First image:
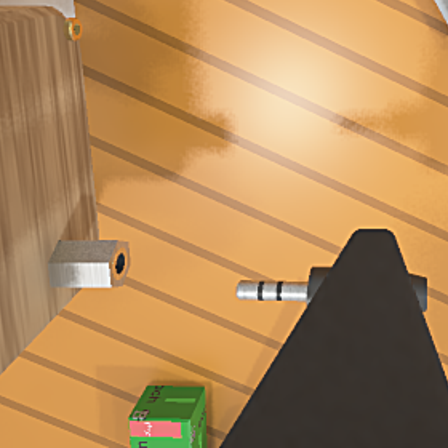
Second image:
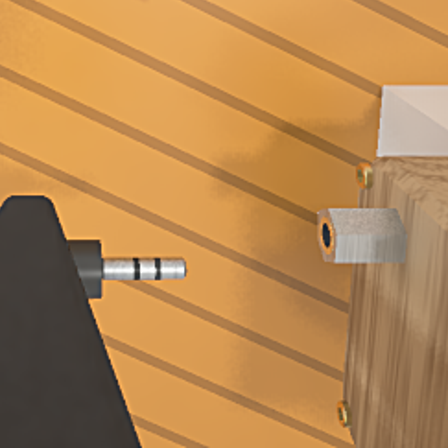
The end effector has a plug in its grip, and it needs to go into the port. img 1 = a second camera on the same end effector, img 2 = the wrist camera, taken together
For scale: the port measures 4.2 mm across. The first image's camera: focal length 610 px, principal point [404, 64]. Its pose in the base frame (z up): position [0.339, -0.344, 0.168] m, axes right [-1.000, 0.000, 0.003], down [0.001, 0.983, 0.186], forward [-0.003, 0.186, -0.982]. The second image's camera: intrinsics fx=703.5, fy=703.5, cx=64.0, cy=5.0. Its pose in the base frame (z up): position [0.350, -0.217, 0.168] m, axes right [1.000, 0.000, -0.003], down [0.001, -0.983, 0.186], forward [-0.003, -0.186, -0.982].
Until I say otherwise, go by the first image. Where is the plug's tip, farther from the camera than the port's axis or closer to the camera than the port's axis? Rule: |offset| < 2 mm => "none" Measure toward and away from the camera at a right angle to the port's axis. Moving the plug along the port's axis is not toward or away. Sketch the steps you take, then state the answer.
The first image: tip at [237, 289], port at [120, 263]
The second image: tip at [185, 268], port at [326, 235]
Let g be the gap along the axis, d the offset away from the first image's camera, and s the offset downward in the first image
s ≈ 4.9 mm
In the first image it looks 21.0 mm out along the axis: 0.92 g + 0.4 d - 0.01 s = 21.0
In the second image it looks 5.1 mm across the axis (down is positive): -0.85 d - 0.52 s = 5.1
Solving: g = 26.8 mm, d = -9.0 mm
Answer: Closer
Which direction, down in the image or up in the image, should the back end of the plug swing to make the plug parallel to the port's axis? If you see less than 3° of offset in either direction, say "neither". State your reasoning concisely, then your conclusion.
Tip at [237, 289]
30 mm back along its center line: [395, 293]
If it were straight, that would be at [395, 289]
The difference has a component of 3.9 px down in the image
At about 5.64 px/mm, that's 3.9 / 5.64 = 0.7 mm
Its back end leans asin(0.7 / 30) = 1° that way, so its tip points up in the image
Answer: neither
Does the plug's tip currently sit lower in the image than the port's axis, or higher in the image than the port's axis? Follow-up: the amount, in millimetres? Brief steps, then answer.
Tip at [237, 289], port at [120, 263]
Gap along the axis ≈ 27.0 mm
Pushed straight in, it lands at [95, 290]
Its miss has a component of 26.6 px down in the image
Scale that way ≈ 5.41 px/mm
Offset = 26.6 / 5.41 = 4.9 mm
Answer: Lower, 4.9 mm
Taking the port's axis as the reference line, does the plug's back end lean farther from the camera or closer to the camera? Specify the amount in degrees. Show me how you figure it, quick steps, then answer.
If it were straight, the plug would be seen about 76° from end-on
It's seen about 74° from end-on
Its back end leans 76 - 74 = 2° closer to the camera, so its tip points farther from the camera
Answer: Closer, 2°
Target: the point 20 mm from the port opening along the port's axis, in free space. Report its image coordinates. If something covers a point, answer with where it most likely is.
[217, 263]
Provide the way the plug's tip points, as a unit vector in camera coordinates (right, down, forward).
[-1.00, -0.01, 0.03]
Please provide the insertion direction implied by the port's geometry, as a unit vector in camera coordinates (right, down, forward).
[-1.00, 0.00, 0.00]
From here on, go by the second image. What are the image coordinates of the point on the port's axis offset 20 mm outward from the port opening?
[214, 235]
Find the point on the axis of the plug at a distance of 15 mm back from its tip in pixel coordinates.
[94, 268]
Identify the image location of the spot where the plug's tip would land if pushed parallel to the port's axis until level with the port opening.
[349, 268]
